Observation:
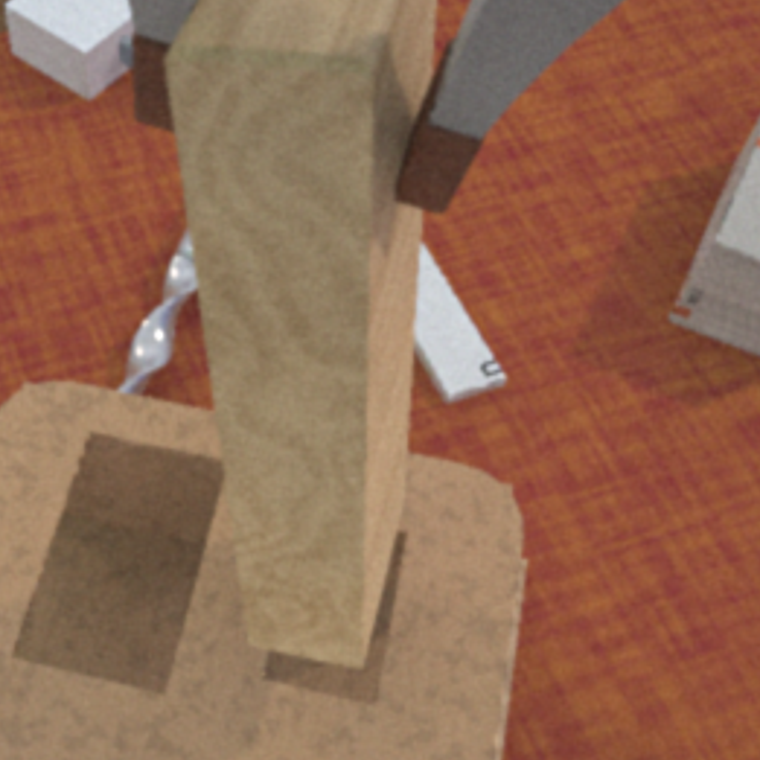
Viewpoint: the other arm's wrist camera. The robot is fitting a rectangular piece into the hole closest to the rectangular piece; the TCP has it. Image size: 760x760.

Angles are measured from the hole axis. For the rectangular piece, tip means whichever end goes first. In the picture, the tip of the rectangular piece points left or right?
right

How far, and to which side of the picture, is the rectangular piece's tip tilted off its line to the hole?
9° to the right

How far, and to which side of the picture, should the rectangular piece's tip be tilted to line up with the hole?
9° to the left

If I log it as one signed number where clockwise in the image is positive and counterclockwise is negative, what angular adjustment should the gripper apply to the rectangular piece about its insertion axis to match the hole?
-3°

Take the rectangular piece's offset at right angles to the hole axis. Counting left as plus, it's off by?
3 mm

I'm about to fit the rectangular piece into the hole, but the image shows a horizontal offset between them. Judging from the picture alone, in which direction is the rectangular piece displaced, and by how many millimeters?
Left, 3 mm.

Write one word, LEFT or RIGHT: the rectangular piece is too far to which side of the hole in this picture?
LEFT

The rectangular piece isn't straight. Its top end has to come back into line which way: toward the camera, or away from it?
toward

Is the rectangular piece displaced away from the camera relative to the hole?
No
